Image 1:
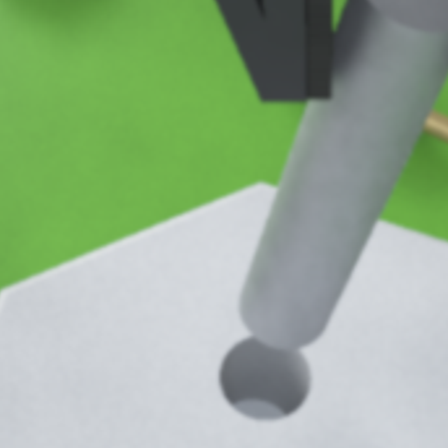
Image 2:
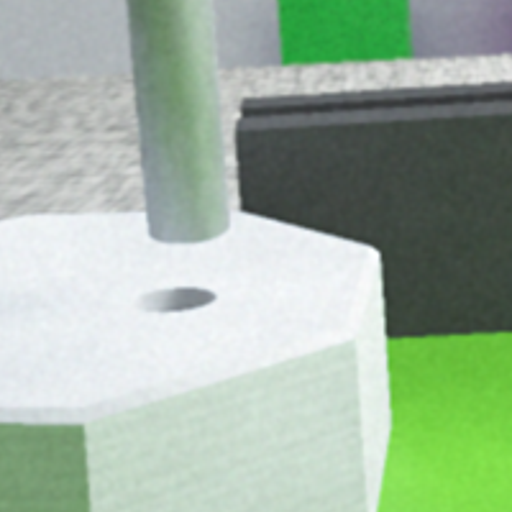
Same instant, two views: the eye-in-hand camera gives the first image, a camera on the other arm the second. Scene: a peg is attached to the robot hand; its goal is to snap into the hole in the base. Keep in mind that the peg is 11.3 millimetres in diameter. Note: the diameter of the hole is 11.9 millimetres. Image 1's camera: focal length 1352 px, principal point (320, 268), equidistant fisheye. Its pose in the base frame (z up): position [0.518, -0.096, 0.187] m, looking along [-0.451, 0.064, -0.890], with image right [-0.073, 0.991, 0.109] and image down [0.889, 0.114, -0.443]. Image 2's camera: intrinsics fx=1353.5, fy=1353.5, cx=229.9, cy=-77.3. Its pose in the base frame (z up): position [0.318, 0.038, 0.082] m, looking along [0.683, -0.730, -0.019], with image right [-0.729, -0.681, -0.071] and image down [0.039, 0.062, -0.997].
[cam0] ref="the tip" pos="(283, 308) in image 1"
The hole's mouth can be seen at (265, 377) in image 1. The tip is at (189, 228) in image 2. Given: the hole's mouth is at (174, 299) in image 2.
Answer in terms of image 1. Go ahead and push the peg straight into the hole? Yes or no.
No. Tilt the peg's tail end 6° left and 6° towards the camera, pivoting on its tip. Shift the peg 0.6 mm left and 5.0 mm towards the camera. Then guide it straight in.
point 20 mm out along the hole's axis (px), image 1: (278, 312)
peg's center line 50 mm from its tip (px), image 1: (394, 44)
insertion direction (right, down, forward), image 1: [-0.11, 0.44, 0.89]
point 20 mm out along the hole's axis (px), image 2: (164, 155)
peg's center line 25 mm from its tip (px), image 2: (173, 48)
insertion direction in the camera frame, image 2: [0.07, 1.00, 0.02]
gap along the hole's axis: 10.7 mm
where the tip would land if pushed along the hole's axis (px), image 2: (194, 307)
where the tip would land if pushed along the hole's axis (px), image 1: (276, 343)
